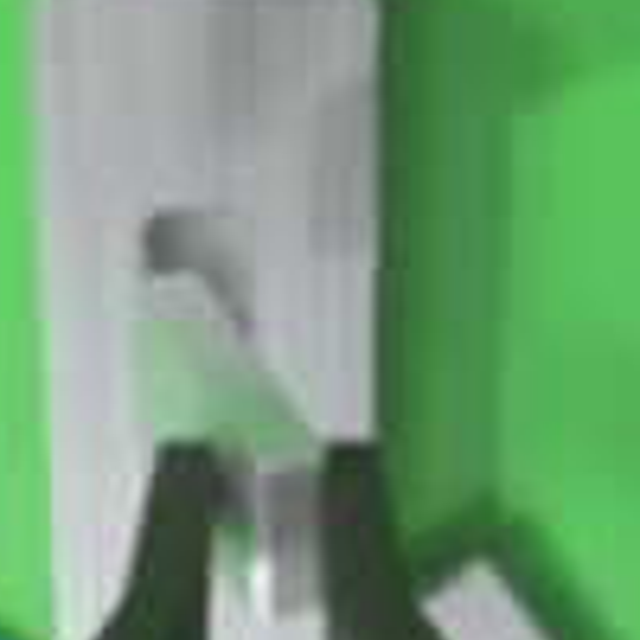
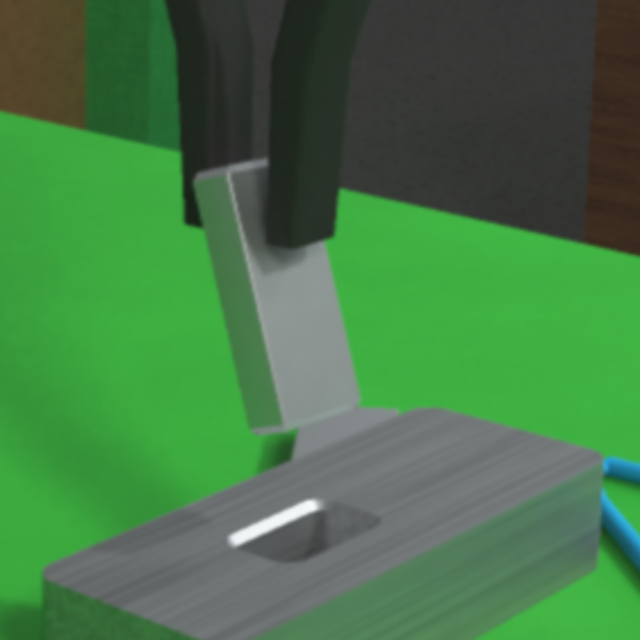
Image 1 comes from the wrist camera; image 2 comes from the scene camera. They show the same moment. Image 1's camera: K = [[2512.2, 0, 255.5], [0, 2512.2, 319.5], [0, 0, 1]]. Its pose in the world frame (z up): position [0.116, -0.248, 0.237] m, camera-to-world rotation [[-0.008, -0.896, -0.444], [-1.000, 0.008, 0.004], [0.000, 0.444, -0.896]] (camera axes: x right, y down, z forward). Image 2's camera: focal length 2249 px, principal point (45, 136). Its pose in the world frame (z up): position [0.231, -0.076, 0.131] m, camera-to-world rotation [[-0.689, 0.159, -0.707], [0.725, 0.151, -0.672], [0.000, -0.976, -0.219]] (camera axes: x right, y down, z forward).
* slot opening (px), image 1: (200, 308)
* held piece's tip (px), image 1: (161, 347)
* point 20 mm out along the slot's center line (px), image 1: (195, 405)
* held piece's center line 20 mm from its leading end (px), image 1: (235, 457)
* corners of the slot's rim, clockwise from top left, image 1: (147, 217), (249, 216), (251, 396), (152, 397)
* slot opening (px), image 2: (305, 530)
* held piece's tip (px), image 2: (307, 421)
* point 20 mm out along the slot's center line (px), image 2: (308, 384)
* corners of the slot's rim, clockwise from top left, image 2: (228, 541), (319, 500), (379, 519), (289, 562)
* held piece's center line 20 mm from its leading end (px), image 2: (272, 267)
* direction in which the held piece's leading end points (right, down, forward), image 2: [0.22, 0.97, -0.06]
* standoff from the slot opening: 0.0169 m
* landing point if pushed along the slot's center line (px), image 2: (304, 546)
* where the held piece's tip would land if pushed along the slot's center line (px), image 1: (167, 268)
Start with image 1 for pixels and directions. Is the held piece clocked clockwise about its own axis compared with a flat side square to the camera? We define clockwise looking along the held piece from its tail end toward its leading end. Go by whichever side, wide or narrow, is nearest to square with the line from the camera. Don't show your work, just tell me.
yes
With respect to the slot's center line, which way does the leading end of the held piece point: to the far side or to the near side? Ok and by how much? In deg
1° to the near side
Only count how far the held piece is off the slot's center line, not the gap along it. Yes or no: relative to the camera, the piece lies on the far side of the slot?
No
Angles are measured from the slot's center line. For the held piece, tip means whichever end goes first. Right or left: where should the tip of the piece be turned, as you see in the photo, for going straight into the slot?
right
